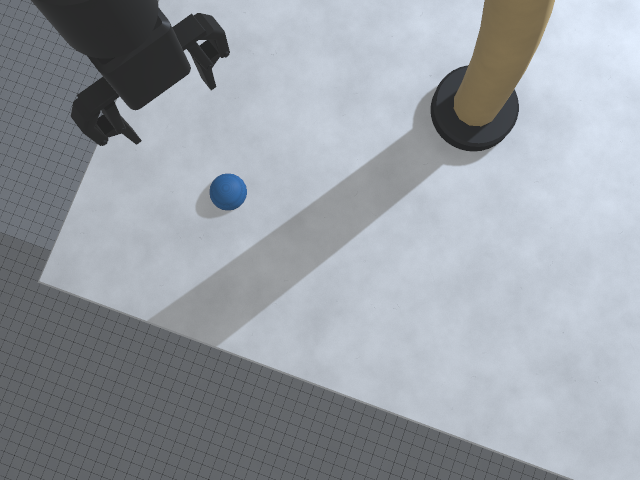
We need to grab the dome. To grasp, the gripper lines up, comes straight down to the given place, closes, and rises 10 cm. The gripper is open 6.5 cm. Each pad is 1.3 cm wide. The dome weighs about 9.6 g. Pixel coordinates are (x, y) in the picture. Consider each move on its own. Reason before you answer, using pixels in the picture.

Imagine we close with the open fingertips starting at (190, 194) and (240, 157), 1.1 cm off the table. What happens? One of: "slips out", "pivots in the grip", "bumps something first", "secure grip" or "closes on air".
Way in: clear.
The fingers overlap it by 0.5 cm from their tips.
They meet a corner or a slope.
That's too steep for friction to hold.
Answer: slips out

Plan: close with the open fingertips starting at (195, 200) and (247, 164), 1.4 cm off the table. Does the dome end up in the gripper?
Way in: clear.
The fingers overlap it by 0.6 cm from their tips.
They meet a corner or a slope.
That's too steep for friction to hold.
Answer: No.
